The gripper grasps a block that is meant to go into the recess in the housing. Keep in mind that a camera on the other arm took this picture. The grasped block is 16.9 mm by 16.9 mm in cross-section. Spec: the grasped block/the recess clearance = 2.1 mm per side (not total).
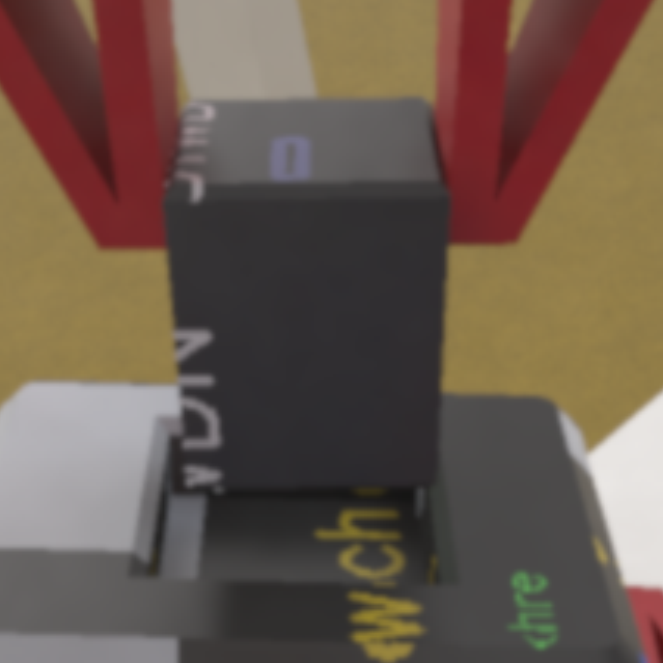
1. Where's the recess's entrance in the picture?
[295, 493]
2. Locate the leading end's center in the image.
[312, 433]
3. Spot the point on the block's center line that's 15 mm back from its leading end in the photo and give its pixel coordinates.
[308, 227]
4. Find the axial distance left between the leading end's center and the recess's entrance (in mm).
6
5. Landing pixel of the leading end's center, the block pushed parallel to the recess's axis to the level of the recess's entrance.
[309, 507]
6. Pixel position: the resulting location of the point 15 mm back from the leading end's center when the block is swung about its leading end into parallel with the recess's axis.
[319, 227]
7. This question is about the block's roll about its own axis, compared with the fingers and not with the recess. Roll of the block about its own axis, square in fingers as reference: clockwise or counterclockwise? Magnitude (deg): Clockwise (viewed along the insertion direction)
0.0°
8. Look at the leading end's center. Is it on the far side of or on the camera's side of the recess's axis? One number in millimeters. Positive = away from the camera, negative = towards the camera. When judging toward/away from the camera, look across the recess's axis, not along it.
-2
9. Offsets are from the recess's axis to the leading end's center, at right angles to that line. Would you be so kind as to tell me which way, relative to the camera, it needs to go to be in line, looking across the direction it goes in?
Away from the camera
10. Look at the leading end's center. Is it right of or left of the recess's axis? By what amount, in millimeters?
1 mm right
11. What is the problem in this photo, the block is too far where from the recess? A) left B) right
B
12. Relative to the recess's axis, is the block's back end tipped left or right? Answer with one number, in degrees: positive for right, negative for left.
-2.8
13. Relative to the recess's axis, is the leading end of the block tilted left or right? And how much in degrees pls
2.8° right
